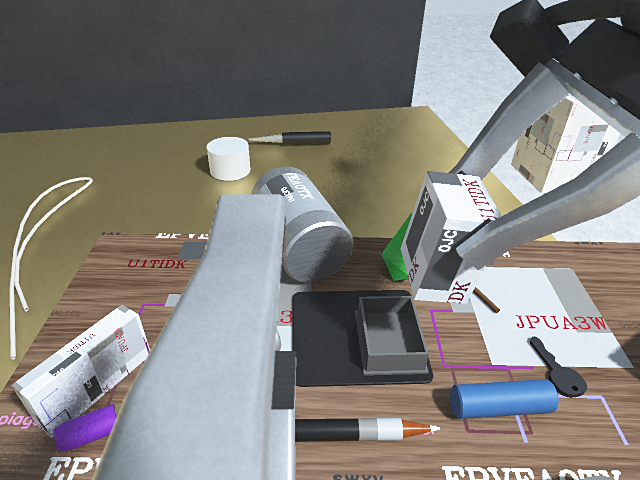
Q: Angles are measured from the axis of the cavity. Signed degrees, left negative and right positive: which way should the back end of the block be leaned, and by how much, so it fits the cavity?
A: -8°

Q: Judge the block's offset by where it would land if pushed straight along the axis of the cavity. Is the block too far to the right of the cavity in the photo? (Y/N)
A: Y

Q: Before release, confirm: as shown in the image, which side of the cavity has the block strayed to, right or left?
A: Right
